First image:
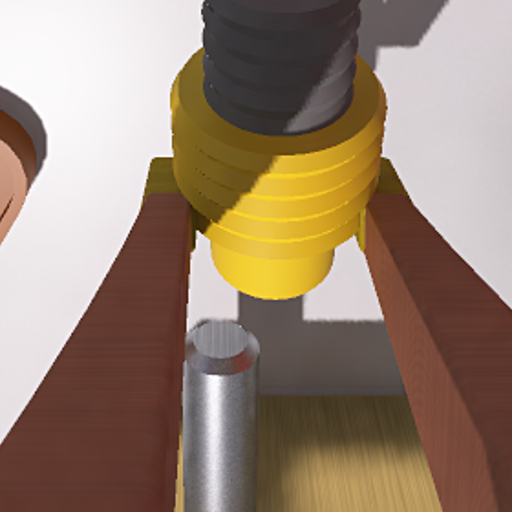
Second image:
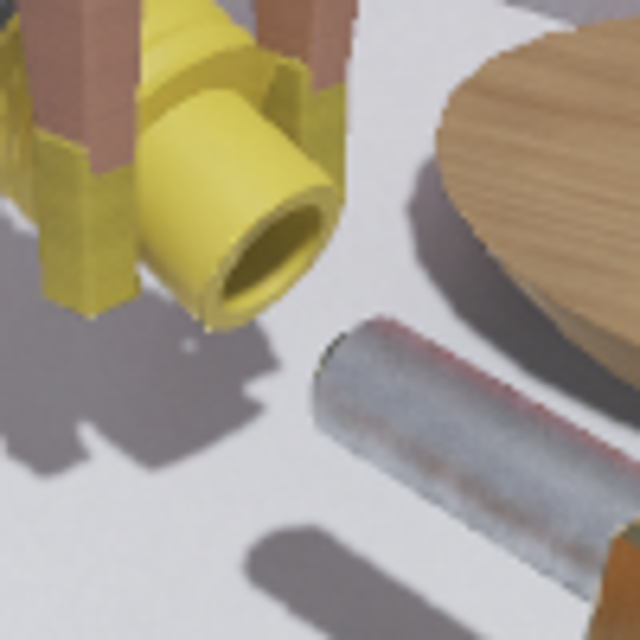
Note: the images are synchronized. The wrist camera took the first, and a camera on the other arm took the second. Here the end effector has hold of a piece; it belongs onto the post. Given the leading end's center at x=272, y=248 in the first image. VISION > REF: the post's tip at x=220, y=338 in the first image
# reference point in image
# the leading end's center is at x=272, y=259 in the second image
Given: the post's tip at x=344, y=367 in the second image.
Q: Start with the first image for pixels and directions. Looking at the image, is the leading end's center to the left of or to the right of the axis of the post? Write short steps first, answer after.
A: Leading end at x=272, y=248, post at x=220, y=338
Gap along the axis ≈ 18.7 mm
Pushed straight on, it lands at x=270, y=341
Its miss has a component of 49.7 px right
Scale that way ≈ 5.65 px/mm
Offset = 49.7 / 5.65 = 8.8 mm
Answer: right
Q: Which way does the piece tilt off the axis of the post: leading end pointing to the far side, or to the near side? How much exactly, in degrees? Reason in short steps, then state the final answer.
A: If it were straight, the piece would be seen about 57° from end-on
It's seen about 41° from end-on
Its tail end leans 57 - 41 = 16° to the near side, so its leading end points to the far side
Answer: far side, 16°
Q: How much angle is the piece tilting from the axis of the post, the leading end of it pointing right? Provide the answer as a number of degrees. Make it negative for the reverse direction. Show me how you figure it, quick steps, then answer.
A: Leading end at x=272, y=248
30 mm back along its center line: x=277, y=114
If it were straight, that would be at x=275, y=85
The difference has a component of 0.1 px right
At about 6.38 px/mm, that's 0.1 / 6.38 = 0.0 mm
Its tail end leans asin(0.0 / 30) = 0° that way
Answer: 0
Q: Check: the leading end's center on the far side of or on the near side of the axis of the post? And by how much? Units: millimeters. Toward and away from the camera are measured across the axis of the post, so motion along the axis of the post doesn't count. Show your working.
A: The first image: leading end at x=272, y=248, post at x=220, y=338
The second image: leading end at x=272, y=259, post at x=344, y=367
Let g be the gap along the axis, d the offset away from the first image's camera, and s the offset to the right in the first image
s ≈ 8.8 mm
In the first image it looks 14.2 mm out along the axis: 0.78 g + 0.63 d - 0.02 s = 14.2
In the second image it looks 12.8 mm out along the axis: 0.86 g - 0.34 d - 0.39 s = 12.8
Solving: g = 18.7 mm, d = -0.4 mm
Answer: near side, 0.4 mm
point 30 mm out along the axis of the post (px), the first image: x=221, y=187
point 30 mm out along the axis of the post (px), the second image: x=143, y=244
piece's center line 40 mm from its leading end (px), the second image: x=43, y=38
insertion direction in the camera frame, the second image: [0.67, 0.47, -0.58]
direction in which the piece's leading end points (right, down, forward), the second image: [0.63, 0.67, -0.39]
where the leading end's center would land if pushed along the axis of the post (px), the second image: x=401, y=334
